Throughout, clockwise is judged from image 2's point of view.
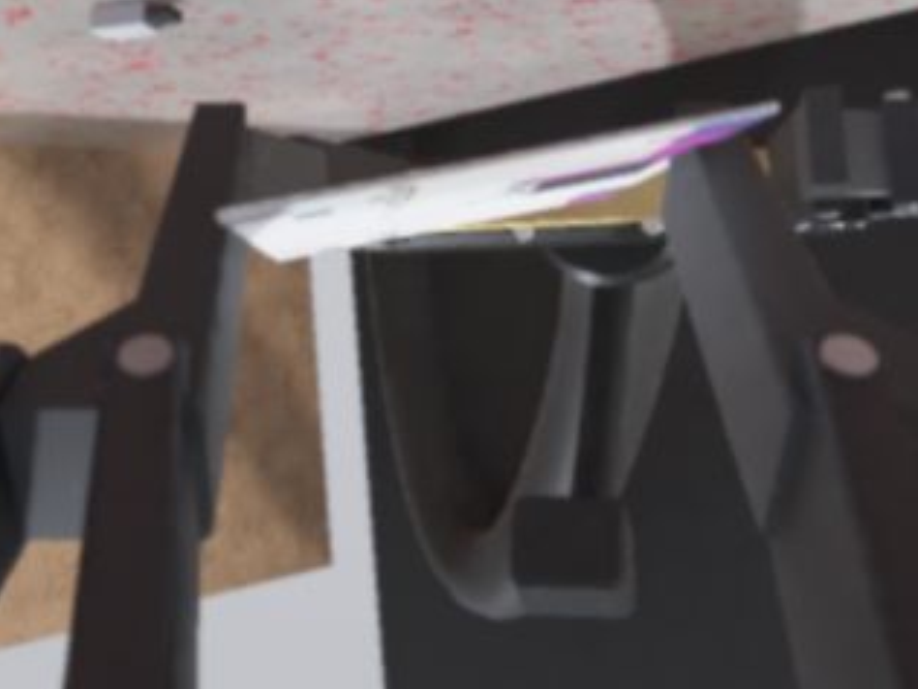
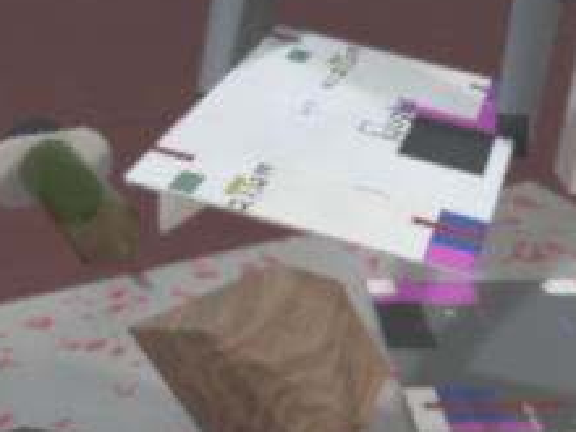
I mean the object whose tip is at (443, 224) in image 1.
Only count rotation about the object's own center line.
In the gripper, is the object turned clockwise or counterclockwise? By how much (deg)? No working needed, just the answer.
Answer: 11 degrees clockwise
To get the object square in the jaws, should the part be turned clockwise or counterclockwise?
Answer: Counterclockwise
